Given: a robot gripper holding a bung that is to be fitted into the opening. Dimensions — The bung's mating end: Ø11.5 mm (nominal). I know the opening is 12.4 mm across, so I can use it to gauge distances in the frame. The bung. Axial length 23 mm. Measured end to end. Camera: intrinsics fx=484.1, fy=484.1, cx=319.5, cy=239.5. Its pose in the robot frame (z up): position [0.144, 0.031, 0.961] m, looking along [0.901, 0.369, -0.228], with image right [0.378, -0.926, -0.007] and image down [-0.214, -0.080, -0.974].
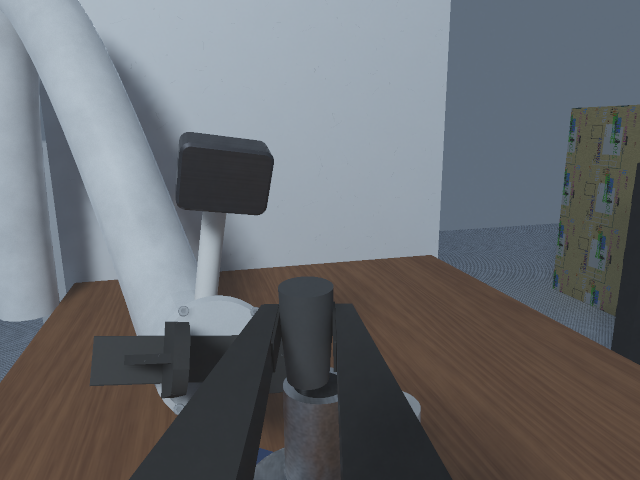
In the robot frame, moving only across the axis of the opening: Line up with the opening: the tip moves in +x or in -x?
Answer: +x
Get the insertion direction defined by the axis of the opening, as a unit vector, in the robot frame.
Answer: [0.00, 0.00, -1.00]
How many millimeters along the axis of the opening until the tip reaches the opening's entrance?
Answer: 3.3 mm
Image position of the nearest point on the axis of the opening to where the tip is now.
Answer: (319, 371)
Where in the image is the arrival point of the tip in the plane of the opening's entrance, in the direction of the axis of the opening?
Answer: (308, 390)
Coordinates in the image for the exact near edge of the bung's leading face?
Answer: (307, 390)
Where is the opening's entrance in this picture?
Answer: (319, 384)
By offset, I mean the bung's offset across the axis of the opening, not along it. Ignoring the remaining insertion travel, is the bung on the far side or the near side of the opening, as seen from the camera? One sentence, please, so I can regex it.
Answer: It is on the near side.
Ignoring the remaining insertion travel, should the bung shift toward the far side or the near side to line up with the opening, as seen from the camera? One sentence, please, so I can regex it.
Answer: It should shift toward the far side.
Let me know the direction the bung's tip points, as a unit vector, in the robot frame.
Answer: [0.06, 0.02, -1.00]
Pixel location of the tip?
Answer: (308, 377)
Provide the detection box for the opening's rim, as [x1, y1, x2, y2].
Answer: [293, 371, 344, 398]
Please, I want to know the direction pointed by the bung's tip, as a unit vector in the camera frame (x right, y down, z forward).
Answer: [0.01, 0.96, 0.29]
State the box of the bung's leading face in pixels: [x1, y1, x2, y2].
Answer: [286, 366, 329, 390]
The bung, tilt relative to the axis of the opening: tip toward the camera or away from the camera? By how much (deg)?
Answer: Away, 4 degrees
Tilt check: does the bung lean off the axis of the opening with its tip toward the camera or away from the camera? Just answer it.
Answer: Away
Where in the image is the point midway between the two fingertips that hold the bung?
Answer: (307, 314)
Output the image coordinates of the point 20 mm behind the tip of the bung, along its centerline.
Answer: (306, 298)
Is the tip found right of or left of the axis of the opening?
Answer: Left
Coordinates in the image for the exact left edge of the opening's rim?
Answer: (293, 384)
